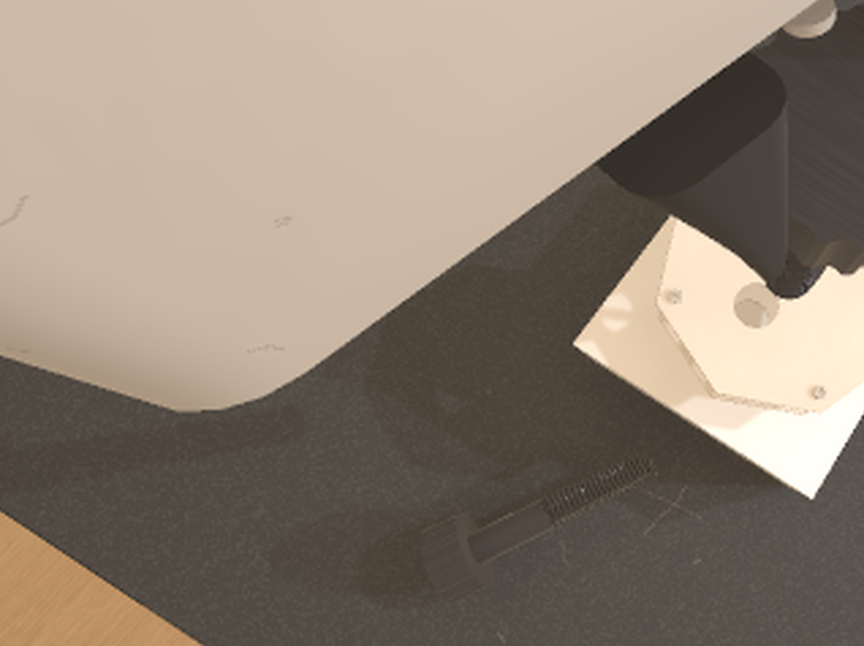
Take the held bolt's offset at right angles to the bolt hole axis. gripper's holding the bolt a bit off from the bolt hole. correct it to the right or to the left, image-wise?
to the left
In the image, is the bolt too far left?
No
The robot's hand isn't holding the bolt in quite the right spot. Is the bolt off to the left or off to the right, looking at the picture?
It's off to the right.
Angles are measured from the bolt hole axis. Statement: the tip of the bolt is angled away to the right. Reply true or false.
true
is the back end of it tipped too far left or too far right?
left
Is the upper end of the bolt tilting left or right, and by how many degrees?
Left, 3 degrees
